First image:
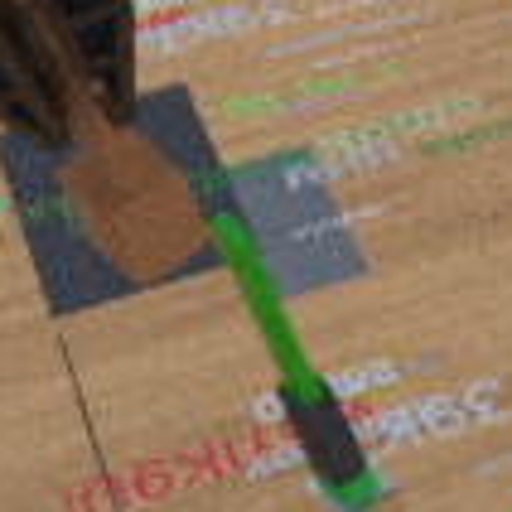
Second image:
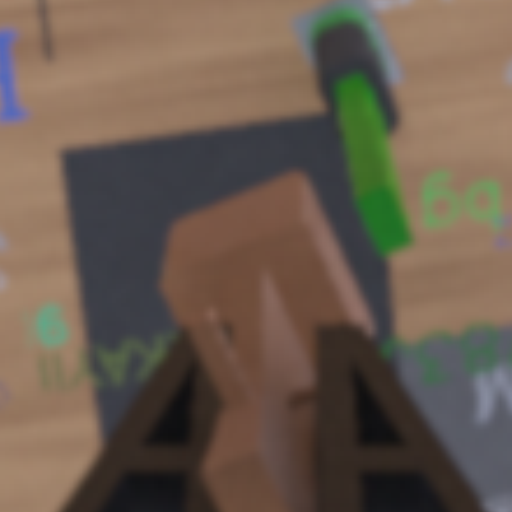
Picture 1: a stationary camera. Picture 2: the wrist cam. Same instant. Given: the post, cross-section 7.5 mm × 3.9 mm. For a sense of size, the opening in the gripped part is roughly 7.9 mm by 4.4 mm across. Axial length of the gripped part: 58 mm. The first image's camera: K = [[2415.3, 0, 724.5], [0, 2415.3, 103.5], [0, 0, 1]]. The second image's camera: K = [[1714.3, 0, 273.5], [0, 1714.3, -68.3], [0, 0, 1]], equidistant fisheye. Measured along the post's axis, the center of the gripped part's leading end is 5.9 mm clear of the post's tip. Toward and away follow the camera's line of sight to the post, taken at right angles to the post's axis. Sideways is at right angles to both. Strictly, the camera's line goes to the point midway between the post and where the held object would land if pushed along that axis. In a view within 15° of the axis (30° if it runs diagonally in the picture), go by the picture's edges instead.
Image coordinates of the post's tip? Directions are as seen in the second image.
(385, 221)
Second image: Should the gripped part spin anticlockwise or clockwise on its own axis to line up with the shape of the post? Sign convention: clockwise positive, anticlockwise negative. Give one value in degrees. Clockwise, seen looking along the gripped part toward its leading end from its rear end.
-1
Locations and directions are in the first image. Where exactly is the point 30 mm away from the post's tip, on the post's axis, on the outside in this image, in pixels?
(168, 105)
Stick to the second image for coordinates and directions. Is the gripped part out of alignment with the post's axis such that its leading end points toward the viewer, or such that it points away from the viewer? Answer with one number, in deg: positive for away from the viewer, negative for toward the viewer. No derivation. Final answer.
3
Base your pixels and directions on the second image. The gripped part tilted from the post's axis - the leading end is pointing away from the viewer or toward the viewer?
Away
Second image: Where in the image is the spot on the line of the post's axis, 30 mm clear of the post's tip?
(410, 334)
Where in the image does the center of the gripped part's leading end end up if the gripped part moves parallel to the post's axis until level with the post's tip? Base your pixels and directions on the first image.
(164, 265)
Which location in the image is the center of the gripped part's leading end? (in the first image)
(152, 242)
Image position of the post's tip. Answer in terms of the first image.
(226, 227)
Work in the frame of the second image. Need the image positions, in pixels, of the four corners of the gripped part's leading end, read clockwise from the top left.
(168, 224), (301, 168), (373, 323), (242, 377)
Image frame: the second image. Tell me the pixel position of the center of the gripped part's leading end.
(271, 274)
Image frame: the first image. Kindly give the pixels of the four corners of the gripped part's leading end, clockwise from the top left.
(91, 244), (160, 196), (214, 239), (144, 290)
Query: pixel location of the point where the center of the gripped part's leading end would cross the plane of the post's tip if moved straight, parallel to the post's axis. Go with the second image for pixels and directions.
(270, 254)
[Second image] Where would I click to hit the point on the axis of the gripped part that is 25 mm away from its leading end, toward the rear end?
(271, 366)
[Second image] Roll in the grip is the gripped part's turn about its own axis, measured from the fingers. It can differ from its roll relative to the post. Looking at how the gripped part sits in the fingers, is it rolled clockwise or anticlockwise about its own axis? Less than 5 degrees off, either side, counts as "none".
Anticlockwise
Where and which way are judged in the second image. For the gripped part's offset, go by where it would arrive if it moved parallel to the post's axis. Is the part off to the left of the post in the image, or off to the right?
It's off to the left.
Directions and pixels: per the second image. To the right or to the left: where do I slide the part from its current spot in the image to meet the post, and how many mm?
To the right, 12.2 mm
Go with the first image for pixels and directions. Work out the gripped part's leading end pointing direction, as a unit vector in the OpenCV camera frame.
[0.21, 0.73, 0.65]
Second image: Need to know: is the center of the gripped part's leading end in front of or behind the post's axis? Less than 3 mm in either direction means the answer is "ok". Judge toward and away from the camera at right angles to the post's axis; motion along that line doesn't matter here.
ok
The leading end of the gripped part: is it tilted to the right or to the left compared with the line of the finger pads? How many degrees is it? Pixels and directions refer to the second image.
0 degrees
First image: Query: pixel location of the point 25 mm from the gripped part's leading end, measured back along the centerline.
(98, 137)
